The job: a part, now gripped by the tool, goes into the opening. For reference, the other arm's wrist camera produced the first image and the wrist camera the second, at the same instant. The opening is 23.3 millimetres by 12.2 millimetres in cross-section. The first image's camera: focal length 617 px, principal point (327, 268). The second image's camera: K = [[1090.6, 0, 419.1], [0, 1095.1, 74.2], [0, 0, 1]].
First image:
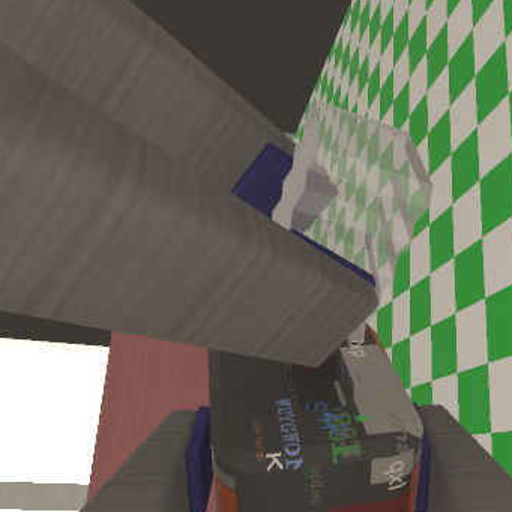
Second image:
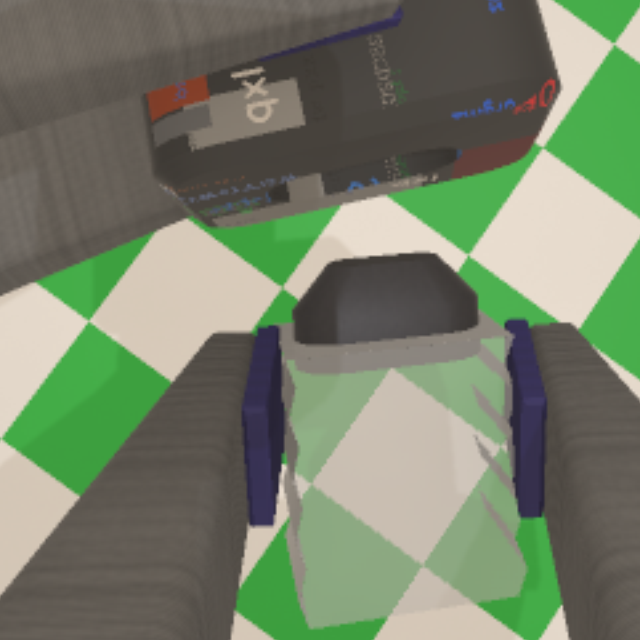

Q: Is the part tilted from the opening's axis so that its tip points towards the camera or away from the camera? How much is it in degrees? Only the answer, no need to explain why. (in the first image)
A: Away, 6°

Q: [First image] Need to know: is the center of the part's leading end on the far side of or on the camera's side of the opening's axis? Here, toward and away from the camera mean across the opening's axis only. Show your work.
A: The first image: tip at (294, 322), opening at (314, 370)
The second image: tip at (383, 259), opening at (364, 175)
Let g be the gap along the axis, d the offset away from the first image's camera, and s the offset to the right in the first image
s ≈ -3.6 mm
In the first image it looks 8.2 mm out along the axis: 0.83 g + 0.56 d + 0.01 s = 8.2
In the second image it looks 0.0 mm across the axis (right is positive): 0.98 d - 0.18 s = 0.0
Solving: g = 10.4 mm, d = -0.7 mm
Answer: Camera's side

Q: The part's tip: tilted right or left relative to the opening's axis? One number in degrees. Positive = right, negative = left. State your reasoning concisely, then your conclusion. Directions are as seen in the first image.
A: Tip at (294, 322)
30 mm back along its center line: (357, 167)
If it were straight, that would be at (293, 150)
The difference has a component of 63.8 px right
At about 6.63 px/mm, that's 63.8 / 6.63 = 9.6 mm
Its rear end leans asin(9.6 / 30) = 19° that way, so its tip points left
Answer: -19

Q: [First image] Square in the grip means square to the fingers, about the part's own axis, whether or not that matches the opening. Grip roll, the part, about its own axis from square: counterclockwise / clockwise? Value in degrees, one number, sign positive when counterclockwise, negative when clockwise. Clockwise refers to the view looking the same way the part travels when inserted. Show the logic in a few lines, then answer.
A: Across its tip, its midline runs from (278, 318) to (309, 326)
Square in the fingers, that would run from (279, 319) to (309, 324)
So it's rolled about 10° clockwise
Answer: -10

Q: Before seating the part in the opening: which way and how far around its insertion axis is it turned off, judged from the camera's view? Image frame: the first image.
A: clockwise 8°

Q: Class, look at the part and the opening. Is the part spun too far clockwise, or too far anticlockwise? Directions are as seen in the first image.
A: clockwise
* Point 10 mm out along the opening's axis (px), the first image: (315, 322)
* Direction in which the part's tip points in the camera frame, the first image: [-0.34, 0.81, 0.47]
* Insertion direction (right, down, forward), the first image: [-0.02, 0.91, 0.42]
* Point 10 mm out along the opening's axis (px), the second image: (383, 260)
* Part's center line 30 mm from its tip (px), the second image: (399, 534)
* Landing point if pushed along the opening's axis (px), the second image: (363, 168)
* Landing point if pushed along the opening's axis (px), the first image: (294, 372)

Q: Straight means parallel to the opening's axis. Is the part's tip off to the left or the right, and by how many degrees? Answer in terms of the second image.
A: The right, 9°

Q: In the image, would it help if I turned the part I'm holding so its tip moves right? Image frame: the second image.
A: No
